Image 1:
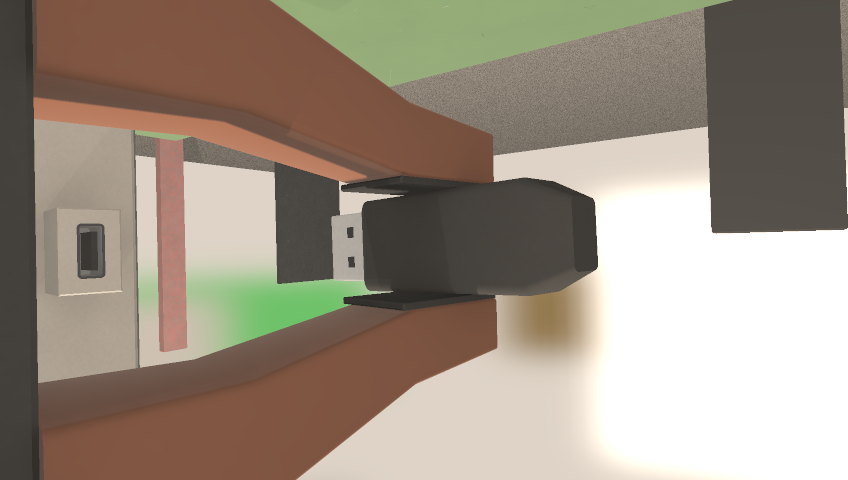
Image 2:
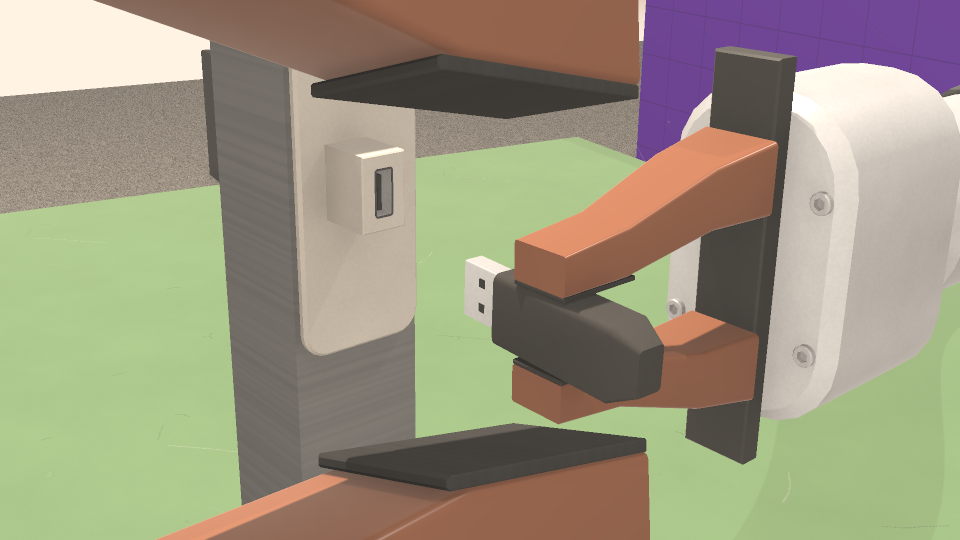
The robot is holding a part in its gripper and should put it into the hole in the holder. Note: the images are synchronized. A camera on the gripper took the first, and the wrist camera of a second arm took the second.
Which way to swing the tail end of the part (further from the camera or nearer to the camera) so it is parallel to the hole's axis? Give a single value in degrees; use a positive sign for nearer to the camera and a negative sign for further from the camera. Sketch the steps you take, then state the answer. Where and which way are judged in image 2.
If it were straight, the part would be seen about 45° from end-on
It's seen about 44° from end-on
Its tail end leans 45 - 44 = 1° nearer to the camera, so its tip points further from the camera
So: -1

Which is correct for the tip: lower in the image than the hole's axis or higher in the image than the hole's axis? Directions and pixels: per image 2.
lower

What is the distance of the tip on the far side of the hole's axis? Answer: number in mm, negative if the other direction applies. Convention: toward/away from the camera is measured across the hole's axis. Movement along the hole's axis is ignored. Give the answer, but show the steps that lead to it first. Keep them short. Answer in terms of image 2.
Image 2: tip at (472, 284), hole at (384, 192)
Image 1: tip at (341, 248), hole at (91, 251)
Let g be the gap along the axis, d the offset away from image 2's camera, and s the offset downward in image 2
s ≈ 11.9 mm
In image 2 it looks 23.5 mm out along the axis: 0.63 g + 0.78 d - 0.02 s = 23.5
In image 1 it looks 40.1 mm out along the axis: 0.22 g - 0.84 d + 0.49 s = 40.1
Solving: g = 66.6 mm, d = -23.4 mm
So: -23.4

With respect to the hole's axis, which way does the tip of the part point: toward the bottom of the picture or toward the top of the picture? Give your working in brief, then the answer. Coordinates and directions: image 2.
Tip at (472, 284)
30 mm back along its center line: (574, 334)
If it were straight, that would be at (576, 330)
The difference has a component of 4.8 px toward the bottom of the picture
At about 5.39 px/mm, that's 4.8 / 5.39 = 0.9 mm
Its tail end leans asin(0.9 / 30) = 2° that way, so its tip points toward the top of the picture
So: up

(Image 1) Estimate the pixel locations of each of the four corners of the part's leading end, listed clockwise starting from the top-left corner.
(330, 216), (349, 216), (352, 279), (332, 280)

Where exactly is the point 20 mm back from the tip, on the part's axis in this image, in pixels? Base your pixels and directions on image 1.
(417, 243)

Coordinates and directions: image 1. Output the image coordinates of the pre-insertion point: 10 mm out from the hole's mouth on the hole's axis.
(102, 250)

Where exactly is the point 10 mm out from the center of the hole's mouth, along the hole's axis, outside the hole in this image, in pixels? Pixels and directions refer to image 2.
(407, 201)

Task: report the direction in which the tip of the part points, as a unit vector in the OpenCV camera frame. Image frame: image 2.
[-0.63, -0.29, 0.72]

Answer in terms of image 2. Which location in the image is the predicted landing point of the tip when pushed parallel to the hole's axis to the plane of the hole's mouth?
(297, 207)

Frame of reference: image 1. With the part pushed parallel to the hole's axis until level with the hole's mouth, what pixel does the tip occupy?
(199, 251)
